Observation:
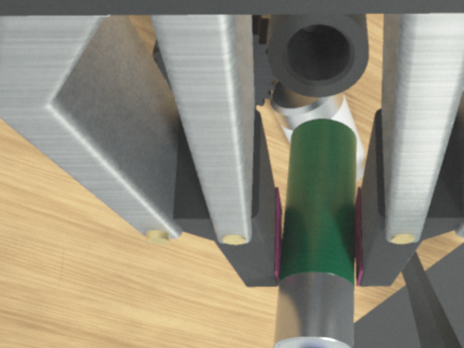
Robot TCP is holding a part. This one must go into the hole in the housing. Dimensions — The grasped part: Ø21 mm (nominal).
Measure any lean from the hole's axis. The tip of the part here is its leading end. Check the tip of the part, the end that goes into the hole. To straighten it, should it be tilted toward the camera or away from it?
Away from it

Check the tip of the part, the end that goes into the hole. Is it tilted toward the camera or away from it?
Toward the camera

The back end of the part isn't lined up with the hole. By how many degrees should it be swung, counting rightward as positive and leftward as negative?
+3°

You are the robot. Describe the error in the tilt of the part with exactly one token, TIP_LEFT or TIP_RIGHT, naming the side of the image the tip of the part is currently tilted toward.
TIP_RIGHT

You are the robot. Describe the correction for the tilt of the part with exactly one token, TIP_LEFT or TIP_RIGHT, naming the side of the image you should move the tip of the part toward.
TIP_LEFT

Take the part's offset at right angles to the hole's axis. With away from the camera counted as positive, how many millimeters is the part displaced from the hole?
8.4 mm

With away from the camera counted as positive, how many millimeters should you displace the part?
-8.4 mm

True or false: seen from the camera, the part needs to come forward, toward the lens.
True

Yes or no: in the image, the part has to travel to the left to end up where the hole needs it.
Yes

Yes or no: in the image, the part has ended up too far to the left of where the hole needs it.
No

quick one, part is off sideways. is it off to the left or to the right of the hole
to the right
